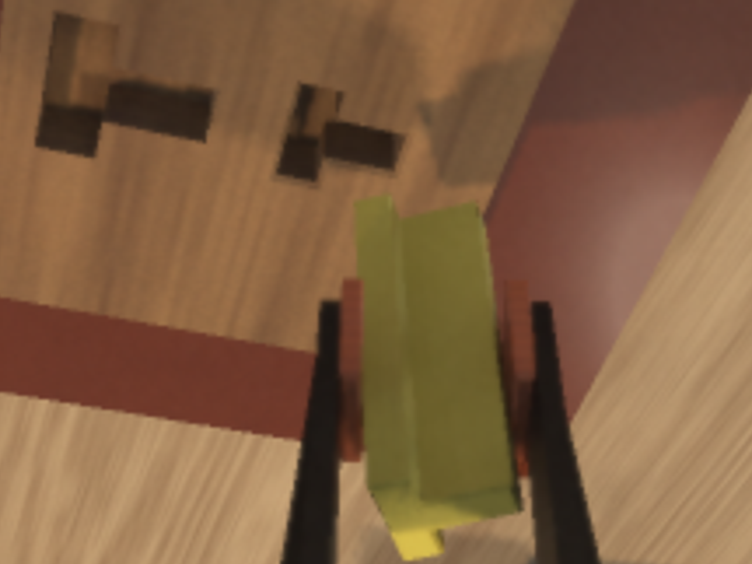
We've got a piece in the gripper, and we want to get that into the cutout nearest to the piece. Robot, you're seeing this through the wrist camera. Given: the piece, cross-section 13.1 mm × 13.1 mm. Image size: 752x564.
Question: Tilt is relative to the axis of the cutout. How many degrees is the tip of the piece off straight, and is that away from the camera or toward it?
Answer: 3°, toward the camera

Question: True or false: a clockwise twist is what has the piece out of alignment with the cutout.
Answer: False

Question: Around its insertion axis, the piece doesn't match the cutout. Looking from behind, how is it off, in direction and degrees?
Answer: Counter-clockwise by 32°

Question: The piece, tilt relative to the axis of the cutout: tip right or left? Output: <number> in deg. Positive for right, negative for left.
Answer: -1

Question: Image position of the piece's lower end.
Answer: (425, 225)

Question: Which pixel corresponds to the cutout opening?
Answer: (344, 145)

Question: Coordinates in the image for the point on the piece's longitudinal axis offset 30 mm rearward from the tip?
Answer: (444, 433)

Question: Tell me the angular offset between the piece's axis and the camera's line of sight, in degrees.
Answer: 44°

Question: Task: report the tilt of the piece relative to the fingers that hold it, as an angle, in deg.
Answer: 5°

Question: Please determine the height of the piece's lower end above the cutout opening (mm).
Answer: 15.0 mm

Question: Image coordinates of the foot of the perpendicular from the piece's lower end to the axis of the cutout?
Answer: (345, 225)

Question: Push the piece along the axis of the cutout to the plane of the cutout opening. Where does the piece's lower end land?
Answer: (419, 145)
